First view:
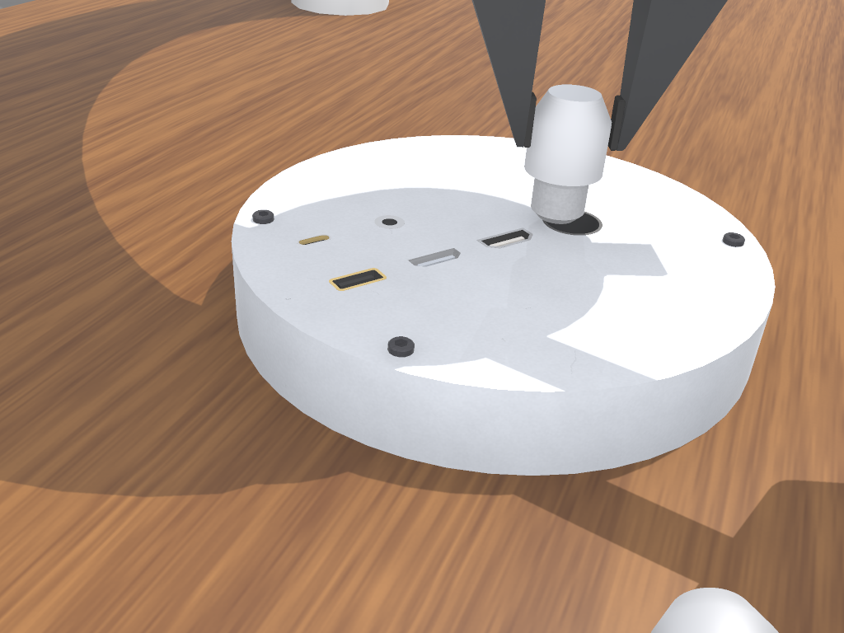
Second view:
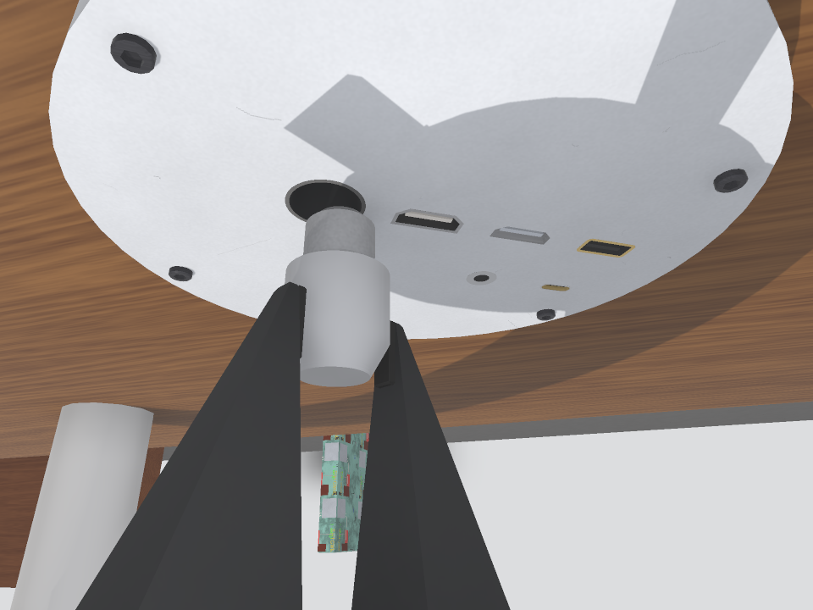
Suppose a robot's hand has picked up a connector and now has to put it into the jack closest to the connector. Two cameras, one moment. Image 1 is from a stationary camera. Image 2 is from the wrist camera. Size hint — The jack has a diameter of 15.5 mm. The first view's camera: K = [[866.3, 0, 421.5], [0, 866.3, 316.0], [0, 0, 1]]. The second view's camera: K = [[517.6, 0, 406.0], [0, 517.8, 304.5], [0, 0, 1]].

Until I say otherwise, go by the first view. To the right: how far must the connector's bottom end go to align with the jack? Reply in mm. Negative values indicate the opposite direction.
5
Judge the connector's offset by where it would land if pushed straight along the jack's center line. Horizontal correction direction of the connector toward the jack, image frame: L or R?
R
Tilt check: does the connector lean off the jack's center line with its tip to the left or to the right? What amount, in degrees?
0 degrees
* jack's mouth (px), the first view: (572, 221)
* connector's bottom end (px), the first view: (556, 215)
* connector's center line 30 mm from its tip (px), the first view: (571, 114)
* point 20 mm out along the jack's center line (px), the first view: (582, 156)
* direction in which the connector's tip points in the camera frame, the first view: [-0.05, 0.84, 0.54]
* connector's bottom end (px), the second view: (341, 220)
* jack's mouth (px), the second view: (325, 204)
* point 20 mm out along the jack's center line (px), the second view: (320, 287)
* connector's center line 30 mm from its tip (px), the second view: (335, 348)
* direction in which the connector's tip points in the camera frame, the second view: [-0.01, -0.91, 0.41]
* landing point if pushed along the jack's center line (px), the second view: (341, 214)
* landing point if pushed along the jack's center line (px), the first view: (555, 220)
